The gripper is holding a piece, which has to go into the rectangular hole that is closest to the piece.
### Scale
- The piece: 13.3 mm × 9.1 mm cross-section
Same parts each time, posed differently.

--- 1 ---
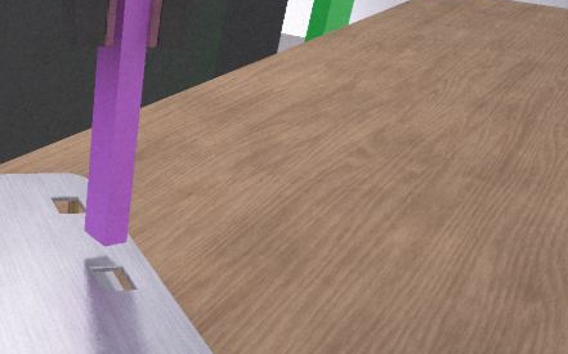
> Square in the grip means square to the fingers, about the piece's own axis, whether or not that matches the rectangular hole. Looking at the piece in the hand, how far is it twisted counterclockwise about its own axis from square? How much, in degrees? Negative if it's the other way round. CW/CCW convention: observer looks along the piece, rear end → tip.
14

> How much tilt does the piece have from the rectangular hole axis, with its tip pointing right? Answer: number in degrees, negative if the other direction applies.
2

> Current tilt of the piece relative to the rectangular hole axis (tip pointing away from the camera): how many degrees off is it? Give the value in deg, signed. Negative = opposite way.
-2

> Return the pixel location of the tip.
(105,237)

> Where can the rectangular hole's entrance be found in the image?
(113,278)

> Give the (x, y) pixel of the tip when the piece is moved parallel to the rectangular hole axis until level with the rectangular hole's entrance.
(102,255)

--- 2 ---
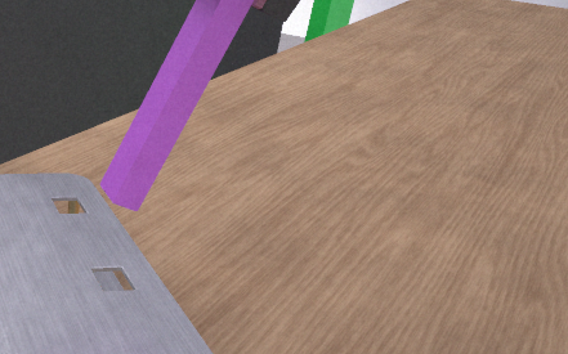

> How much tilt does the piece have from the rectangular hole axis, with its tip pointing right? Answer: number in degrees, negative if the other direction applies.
-20

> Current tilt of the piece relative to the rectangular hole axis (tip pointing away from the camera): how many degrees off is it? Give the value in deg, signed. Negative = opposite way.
-8

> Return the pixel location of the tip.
(117,198)

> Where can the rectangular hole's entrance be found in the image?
(113,278)

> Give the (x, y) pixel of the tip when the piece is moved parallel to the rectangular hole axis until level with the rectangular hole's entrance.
(106,283)

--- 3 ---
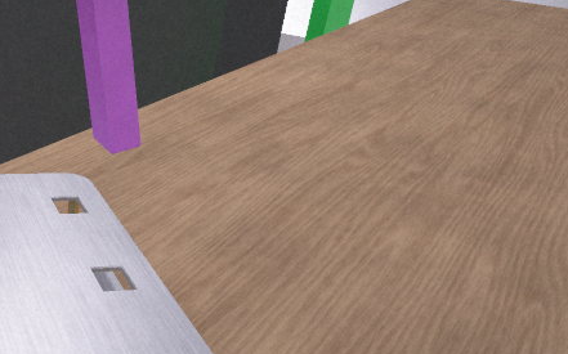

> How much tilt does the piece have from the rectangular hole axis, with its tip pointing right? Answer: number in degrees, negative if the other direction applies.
12

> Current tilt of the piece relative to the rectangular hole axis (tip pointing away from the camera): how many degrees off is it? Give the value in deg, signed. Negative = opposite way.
5

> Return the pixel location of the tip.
(116,143)

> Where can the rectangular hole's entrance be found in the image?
(113,278)

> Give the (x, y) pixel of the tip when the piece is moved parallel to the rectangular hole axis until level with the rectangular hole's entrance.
(97,298)

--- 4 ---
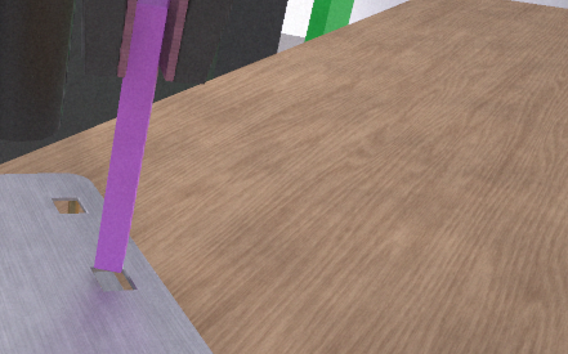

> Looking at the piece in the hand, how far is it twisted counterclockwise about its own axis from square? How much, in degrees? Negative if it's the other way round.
-13

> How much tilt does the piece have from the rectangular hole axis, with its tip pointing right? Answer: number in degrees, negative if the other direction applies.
-2

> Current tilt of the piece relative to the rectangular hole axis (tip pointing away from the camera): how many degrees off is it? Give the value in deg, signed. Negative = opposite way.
5

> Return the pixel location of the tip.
(110,260)

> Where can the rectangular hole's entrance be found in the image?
(113,278)

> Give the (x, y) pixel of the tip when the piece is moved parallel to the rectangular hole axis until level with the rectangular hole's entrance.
(108,270)

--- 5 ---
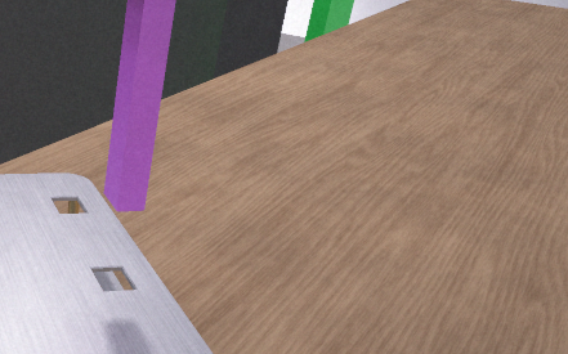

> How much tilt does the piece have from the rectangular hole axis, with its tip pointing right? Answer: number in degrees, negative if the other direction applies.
0

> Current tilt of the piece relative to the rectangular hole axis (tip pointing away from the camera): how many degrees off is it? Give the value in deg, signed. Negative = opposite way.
0

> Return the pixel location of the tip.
(123,203)

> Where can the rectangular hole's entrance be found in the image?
(113,278)

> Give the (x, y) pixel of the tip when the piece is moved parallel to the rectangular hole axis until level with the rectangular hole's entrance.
(113,278)

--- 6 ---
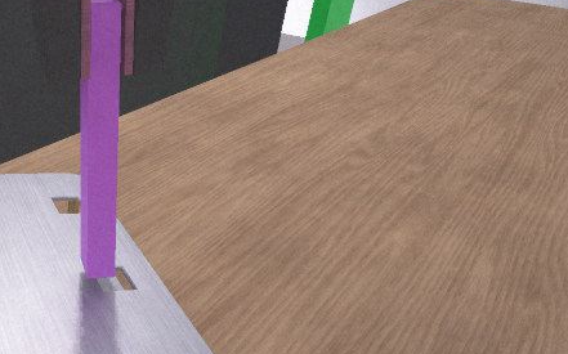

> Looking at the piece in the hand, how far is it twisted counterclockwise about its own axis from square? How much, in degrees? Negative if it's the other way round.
-4

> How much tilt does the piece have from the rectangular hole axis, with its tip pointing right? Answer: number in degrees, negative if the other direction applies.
5

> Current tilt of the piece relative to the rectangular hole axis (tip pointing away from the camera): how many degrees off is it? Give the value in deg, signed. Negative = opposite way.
2

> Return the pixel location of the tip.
(97,268)

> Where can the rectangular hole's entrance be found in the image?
(113,278)

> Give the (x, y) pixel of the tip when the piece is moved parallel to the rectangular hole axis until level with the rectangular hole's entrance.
(96,276)

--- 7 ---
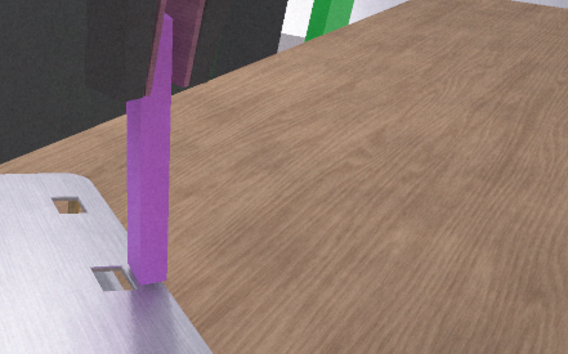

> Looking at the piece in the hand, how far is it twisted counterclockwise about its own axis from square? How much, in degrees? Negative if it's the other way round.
-28

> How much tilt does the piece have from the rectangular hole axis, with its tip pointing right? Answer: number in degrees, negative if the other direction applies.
7

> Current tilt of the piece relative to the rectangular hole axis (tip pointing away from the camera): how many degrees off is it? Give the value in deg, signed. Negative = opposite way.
6

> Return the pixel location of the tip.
(146,273)

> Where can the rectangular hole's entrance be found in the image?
(113,278)

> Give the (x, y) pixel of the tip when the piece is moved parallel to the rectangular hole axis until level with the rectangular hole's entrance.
(146,275)

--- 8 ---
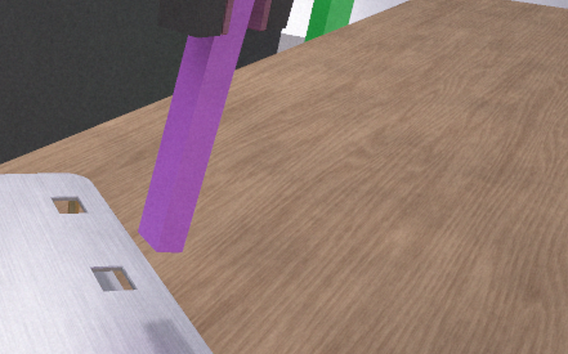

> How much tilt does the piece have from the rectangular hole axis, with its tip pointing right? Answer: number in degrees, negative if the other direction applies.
-5

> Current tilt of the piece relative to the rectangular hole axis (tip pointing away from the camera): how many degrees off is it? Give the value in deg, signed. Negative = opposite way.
-3

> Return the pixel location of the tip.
(159,243)

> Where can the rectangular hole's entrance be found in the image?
(113,278)

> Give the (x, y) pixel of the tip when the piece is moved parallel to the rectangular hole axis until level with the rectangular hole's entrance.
(150,294)
